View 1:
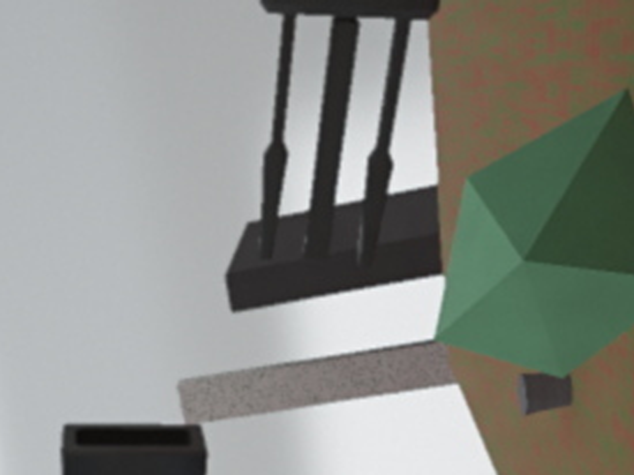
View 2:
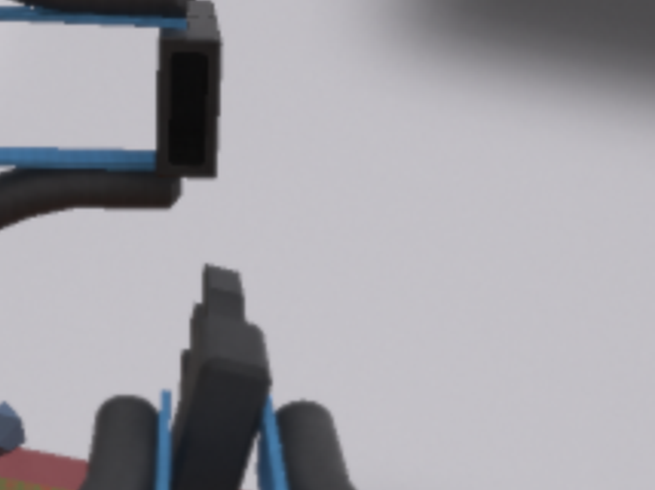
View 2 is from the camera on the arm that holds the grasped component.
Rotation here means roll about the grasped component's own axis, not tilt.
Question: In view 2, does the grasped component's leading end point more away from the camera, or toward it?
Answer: Away
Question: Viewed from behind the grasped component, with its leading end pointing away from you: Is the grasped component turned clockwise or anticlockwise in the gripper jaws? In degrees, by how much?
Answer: 11.9° clockwise
